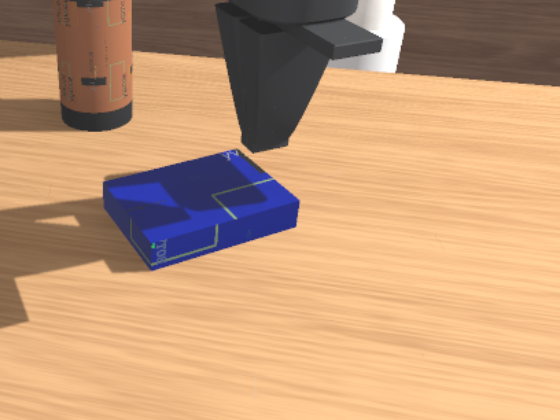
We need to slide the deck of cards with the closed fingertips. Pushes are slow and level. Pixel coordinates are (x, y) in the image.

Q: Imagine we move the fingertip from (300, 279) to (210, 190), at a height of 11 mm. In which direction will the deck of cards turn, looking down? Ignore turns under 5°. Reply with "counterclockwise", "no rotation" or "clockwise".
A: counterclockwise
